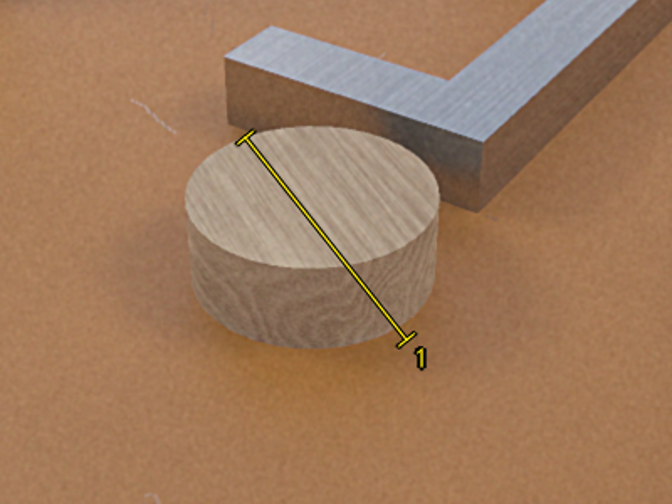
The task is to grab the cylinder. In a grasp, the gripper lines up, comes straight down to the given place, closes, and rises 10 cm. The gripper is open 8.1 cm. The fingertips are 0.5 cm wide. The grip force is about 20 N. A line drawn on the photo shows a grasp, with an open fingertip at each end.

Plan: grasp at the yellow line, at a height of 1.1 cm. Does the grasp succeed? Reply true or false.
true
